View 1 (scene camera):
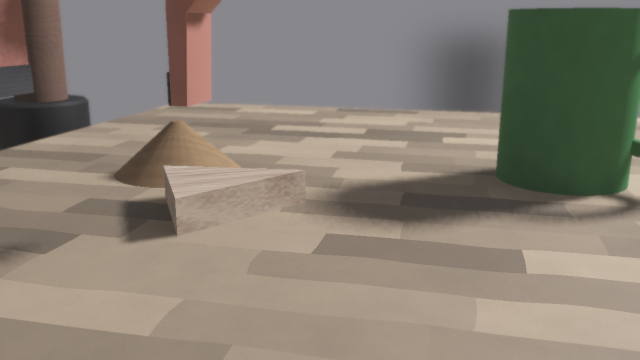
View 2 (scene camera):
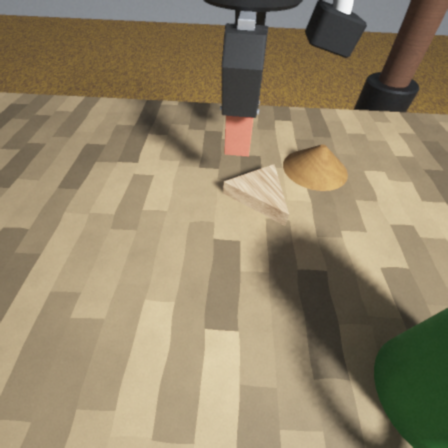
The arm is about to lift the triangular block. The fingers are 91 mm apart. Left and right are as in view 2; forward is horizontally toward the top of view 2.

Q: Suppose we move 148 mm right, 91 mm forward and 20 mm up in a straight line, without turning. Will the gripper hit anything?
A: No.
